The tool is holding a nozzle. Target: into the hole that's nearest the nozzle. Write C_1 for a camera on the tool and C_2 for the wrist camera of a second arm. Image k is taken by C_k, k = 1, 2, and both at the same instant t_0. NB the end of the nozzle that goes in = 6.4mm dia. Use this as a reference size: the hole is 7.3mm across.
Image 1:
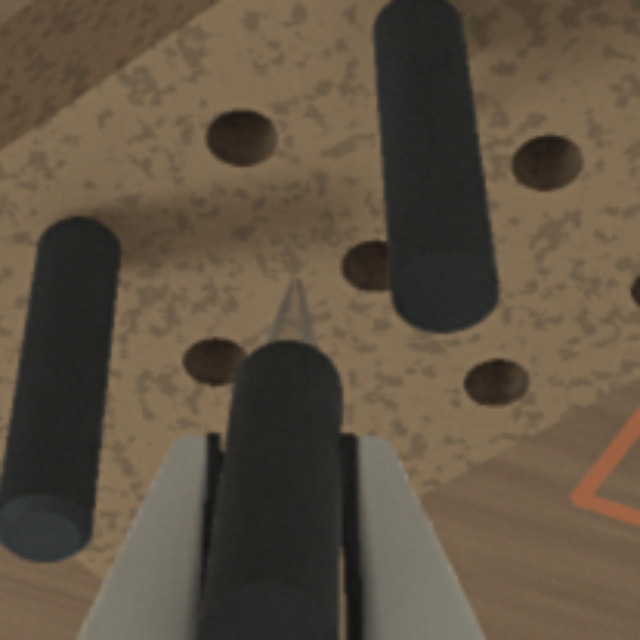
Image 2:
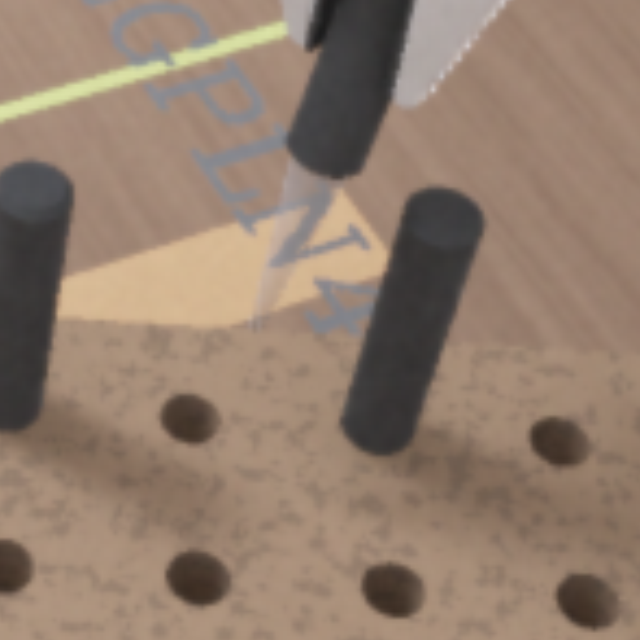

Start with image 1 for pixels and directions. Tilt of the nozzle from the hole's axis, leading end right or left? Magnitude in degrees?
right, 2 degrees

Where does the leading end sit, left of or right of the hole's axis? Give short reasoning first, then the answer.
Leading end at (295, 285), hole at (242, 138)
Gap along the axis ≈ 21.6 mm
Pushed straight in, it lands at (294, 139)
Its miss has a component of 52.5 px right
Scale that way ≈ 9.94 px/mm
Offset = 52.5 / 9.94 = 5.3 mm
=> right

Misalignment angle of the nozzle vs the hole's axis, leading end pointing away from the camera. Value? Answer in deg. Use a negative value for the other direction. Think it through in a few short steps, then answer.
If it were straight, the nozzle would be seen about 42° from end-on
It's seen about 21° from end-on
Its back end leans 42 - 21 = 21° toward the camera, so its leading end points away from the camera
=> 21
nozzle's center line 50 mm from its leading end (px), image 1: (274, 564)
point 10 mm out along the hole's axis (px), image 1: (240, 202)
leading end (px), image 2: (254, 328)
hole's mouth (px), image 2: (190, 418)
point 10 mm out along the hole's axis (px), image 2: (202, 366)
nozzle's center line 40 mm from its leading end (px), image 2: (380, 13)
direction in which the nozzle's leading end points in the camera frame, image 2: [-0.26, 0.84, 0.48]
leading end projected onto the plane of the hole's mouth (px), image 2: (225, 444)
